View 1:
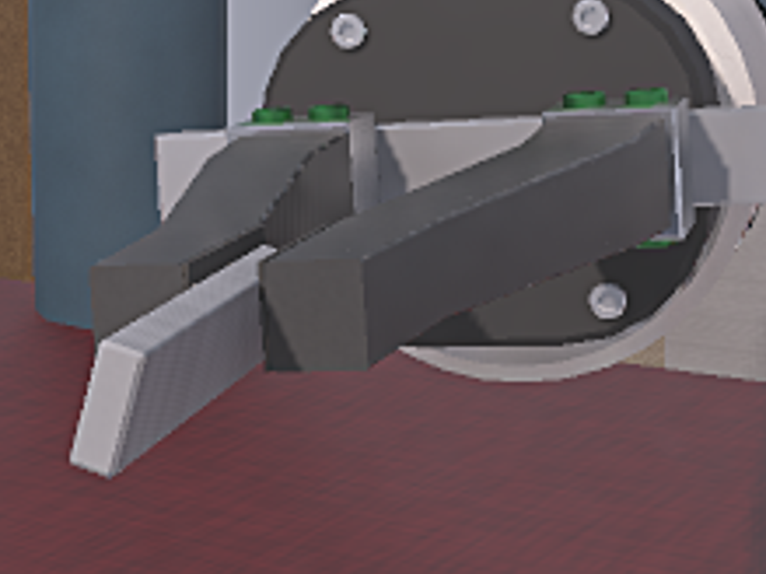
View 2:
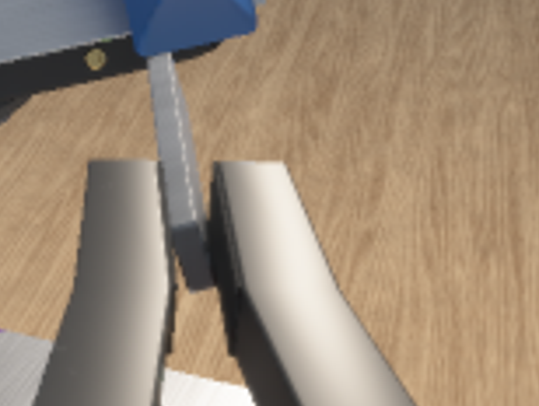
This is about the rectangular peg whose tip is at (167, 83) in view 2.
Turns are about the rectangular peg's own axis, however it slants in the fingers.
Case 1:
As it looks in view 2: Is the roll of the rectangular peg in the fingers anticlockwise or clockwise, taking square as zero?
Anticlockwise
